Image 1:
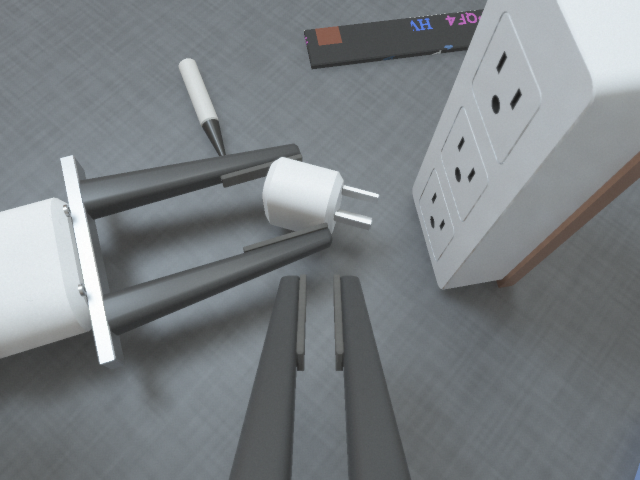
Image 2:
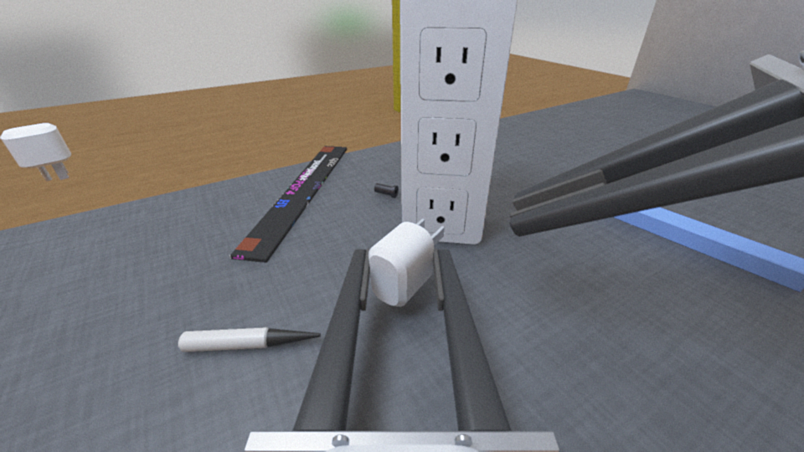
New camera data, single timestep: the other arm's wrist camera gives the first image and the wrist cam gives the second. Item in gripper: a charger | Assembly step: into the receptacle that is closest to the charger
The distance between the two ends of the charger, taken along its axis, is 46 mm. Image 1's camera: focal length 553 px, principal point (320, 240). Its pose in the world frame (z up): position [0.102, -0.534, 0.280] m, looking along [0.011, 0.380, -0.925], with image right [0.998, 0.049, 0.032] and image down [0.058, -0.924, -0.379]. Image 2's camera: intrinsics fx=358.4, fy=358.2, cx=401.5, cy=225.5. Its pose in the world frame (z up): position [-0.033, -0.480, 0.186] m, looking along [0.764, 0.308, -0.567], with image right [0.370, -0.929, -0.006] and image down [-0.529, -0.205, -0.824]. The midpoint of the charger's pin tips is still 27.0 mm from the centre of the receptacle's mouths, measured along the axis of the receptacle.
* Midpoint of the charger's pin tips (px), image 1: (373, 217)
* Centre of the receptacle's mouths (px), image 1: (435, 216)
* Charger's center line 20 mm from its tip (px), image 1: (328, 205)
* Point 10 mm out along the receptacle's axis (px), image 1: (413, 220)
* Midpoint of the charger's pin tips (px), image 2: (433, 234)
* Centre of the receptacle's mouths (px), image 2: (441, 212)
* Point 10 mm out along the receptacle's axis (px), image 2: (440, 220)
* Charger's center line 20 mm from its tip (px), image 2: (413, 252)
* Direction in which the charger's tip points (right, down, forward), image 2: [0.57, -0.47, 0.67]
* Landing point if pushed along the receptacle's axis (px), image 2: (436, 209)
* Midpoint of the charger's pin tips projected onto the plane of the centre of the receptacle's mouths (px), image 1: (434, 207)

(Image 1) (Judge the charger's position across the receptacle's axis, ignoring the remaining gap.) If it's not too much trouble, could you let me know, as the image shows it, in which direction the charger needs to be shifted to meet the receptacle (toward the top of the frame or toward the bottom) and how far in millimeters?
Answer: Toward the bottom of the frame, 4 mm

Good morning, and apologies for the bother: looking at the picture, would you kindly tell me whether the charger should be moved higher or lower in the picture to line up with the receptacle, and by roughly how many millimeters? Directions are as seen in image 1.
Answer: Lower, by 4 mm

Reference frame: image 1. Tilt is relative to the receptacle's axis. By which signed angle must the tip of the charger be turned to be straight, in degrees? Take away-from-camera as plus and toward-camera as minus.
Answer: +11°

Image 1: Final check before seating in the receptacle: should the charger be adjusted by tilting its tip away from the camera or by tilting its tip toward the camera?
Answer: It should be adjusted by tilting its tip 11° away from the camera.

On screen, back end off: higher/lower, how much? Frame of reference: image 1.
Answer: Higher, 24°

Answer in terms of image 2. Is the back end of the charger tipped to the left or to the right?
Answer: left

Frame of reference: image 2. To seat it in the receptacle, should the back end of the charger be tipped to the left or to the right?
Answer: right
